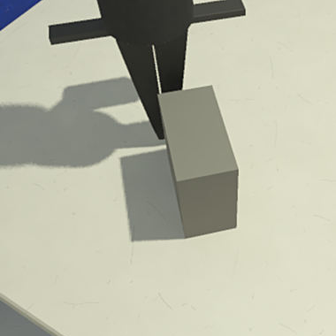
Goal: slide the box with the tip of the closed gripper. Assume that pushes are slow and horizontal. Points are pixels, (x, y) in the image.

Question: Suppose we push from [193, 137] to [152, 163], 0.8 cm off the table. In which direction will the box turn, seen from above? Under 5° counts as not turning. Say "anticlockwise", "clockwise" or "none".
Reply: anticlockwise
